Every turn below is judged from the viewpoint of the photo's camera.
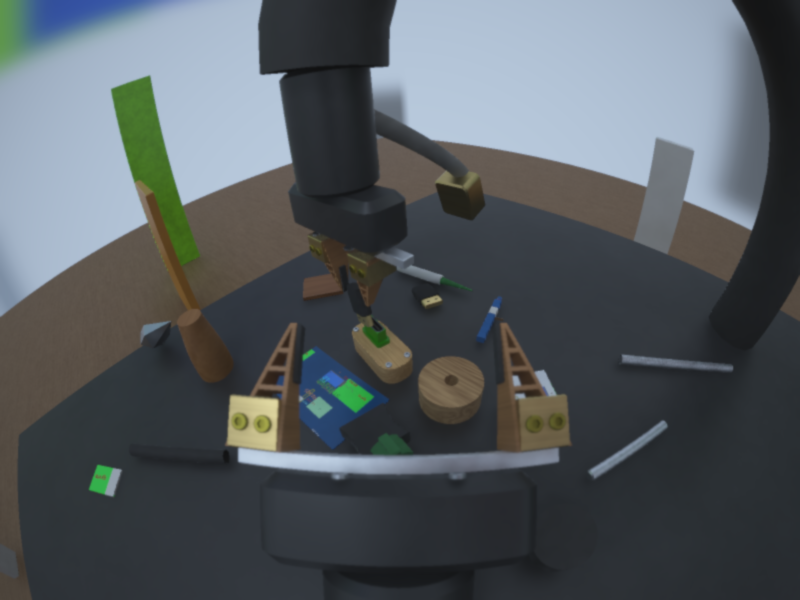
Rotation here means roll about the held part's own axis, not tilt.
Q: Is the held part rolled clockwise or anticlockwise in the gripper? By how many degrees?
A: clockwise, 13 deg

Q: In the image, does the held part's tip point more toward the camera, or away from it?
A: away
